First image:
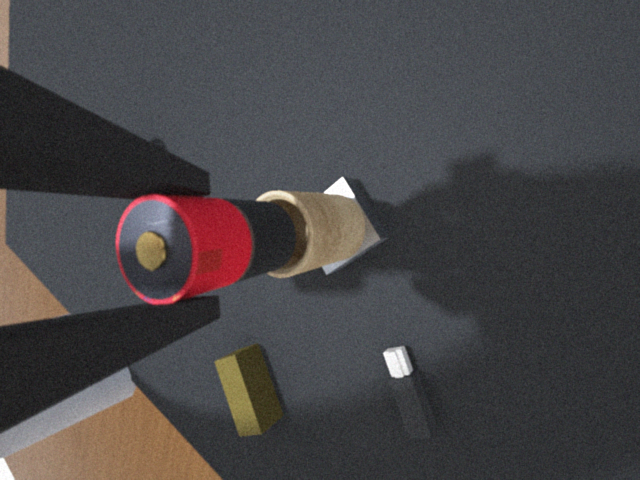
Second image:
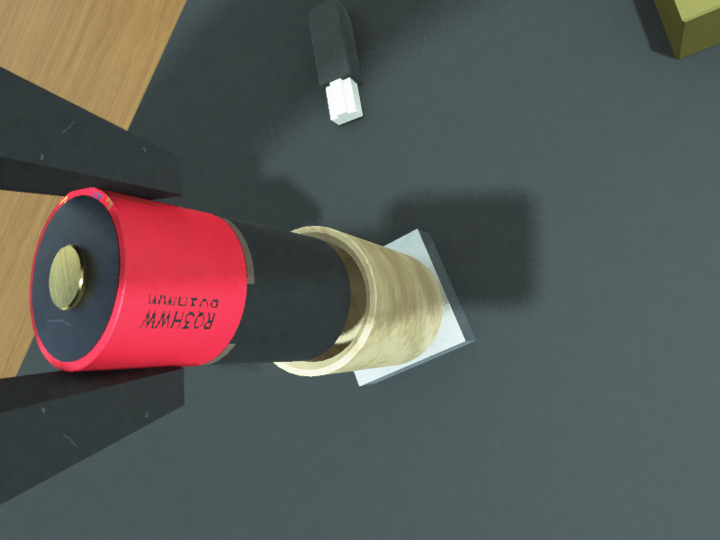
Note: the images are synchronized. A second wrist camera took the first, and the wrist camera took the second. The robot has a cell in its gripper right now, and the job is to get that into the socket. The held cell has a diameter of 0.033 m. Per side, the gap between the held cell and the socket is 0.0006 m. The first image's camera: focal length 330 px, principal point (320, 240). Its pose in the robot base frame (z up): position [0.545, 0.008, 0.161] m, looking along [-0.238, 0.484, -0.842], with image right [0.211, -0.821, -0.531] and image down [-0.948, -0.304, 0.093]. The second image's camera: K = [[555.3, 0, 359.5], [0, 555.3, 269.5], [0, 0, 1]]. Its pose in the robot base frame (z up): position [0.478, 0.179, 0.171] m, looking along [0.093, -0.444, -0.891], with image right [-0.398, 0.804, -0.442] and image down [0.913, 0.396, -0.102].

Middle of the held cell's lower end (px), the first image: (264, 236)
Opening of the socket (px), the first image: (276, 234)
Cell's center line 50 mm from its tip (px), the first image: (182, 246)
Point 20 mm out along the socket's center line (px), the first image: (246, 238)
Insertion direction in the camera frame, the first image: [0.53, -0.09, 0.84]
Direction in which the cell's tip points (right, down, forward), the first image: [0.39, -0.08, 0.92]
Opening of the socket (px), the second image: (307, 300)
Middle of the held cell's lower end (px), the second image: (301, 298)
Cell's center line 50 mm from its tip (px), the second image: (128, 282)
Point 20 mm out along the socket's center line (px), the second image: (264, 295)
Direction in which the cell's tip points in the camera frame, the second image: [0.58, 0.10, 0.81]
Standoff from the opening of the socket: 6.1 mm
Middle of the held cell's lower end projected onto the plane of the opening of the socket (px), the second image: (313, 299)
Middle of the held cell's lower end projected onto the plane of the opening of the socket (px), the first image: (273, 235)

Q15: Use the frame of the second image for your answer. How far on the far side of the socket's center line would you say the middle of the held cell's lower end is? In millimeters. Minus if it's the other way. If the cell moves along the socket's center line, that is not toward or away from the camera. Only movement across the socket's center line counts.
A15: -1.9

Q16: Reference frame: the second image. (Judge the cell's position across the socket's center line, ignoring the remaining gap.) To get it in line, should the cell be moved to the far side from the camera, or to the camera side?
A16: To the far side from the camera, 1.9 mm.

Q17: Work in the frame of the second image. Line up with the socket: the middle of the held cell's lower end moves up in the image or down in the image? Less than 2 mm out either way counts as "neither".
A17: neither

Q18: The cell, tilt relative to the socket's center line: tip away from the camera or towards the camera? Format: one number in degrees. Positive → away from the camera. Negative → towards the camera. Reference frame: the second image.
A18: -9

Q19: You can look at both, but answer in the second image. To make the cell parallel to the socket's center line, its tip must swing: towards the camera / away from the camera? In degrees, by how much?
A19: Away, 9°
